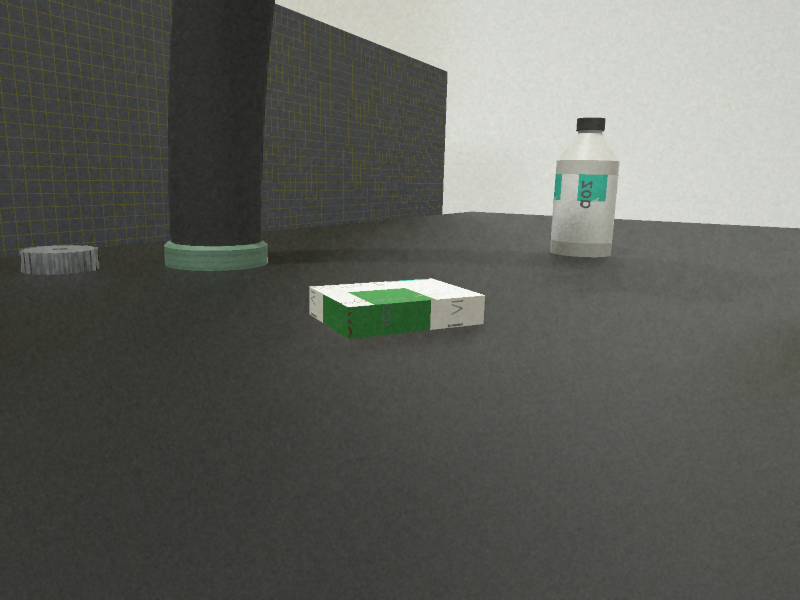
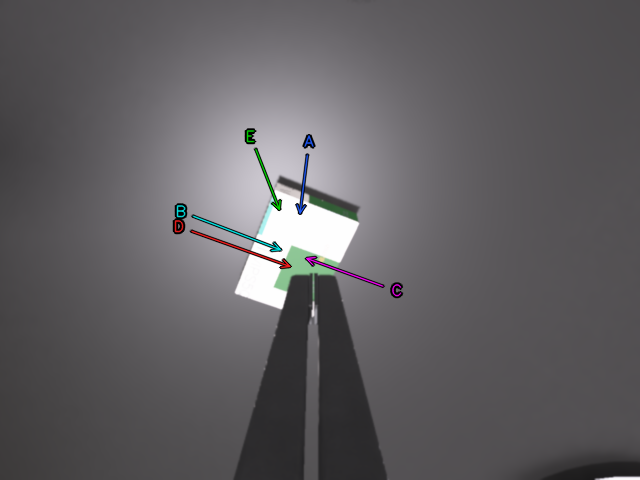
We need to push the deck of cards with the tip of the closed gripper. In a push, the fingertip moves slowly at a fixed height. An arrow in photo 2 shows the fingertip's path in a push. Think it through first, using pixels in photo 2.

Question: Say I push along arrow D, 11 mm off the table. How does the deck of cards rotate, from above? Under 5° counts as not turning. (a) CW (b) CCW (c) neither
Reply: Center of mass: (295, 253)
Path: (191, 231) to (289, 266)
Looking along the push, its line passes 10 mm right of the center of mass.
Pushing on the right turns it counterclockwise.
Answer: b
